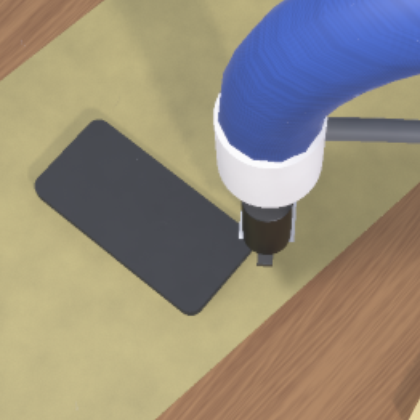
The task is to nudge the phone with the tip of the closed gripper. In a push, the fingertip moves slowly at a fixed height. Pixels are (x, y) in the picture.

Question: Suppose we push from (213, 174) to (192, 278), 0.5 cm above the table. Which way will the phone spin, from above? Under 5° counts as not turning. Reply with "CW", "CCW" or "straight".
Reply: CW
